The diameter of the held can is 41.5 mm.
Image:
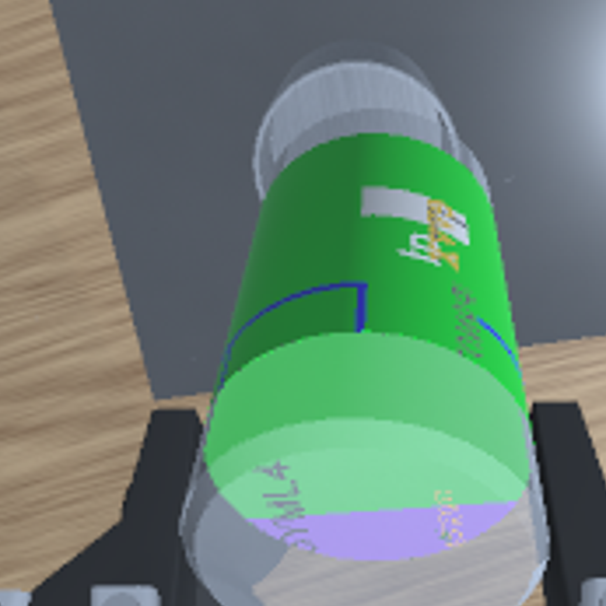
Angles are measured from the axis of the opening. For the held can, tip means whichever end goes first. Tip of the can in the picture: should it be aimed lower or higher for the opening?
lower
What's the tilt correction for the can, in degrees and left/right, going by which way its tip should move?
3° left
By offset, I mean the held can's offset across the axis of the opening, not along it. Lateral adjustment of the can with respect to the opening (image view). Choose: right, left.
Left
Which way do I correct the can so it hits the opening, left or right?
left
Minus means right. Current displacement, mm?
-3.7 mm
